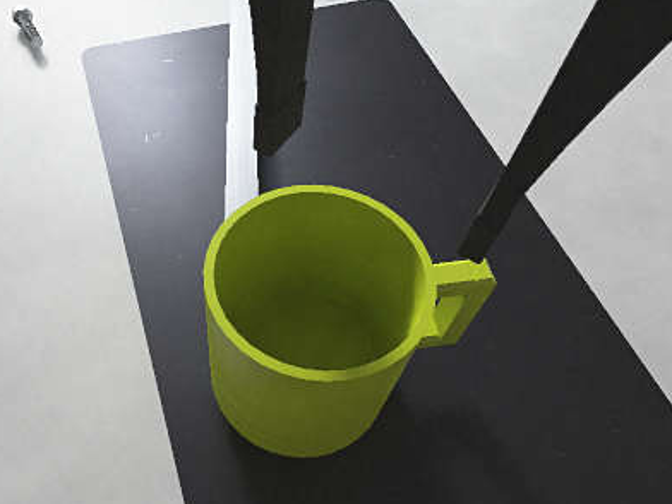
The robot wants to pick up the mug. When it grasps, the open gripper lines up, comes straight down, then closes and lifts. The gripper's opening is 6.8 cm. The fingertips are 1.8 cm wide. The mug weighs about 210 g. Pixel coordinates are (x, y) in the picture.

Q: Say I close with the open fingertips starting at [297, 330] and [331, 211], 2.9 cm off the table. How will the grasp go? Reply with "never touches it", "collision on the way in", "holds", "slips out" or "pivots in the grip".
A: holds
